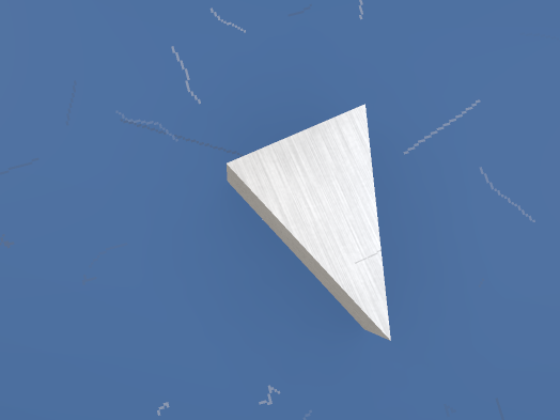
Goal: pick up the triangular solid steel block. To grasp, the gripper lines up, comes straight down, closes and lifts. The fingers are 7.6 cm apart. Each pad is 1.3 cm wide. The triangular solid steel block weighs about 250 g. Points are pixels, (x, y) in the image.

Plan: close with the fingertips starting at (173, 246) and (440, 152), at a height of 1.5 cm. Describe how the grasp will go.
It's held firmly, and lifts cleanly.
